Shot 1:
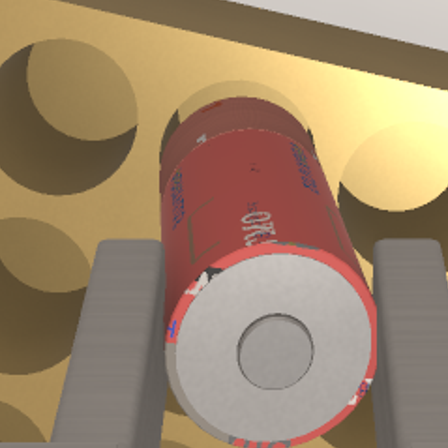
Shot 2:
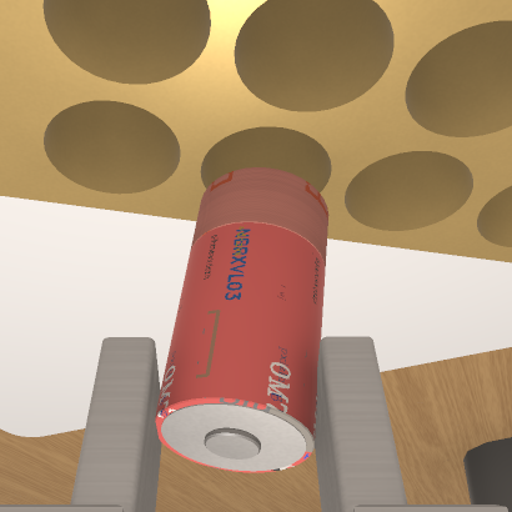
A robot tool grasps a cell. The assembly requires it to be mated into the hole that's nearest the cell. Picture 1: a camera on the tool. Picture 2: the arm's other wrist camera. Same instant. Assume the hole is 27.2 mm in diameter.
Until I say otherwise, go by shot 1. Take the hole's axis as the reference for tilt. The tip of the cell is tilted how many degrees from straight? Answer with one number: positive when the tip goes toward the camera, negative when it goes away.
+5°
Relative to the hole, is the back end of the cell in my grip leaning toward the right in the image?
Yes
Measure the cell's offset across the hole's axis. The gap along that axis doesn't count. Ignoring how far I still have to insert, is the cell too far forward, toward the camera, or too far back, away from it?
It's too far forward.
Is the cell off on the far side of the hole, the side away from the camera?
No
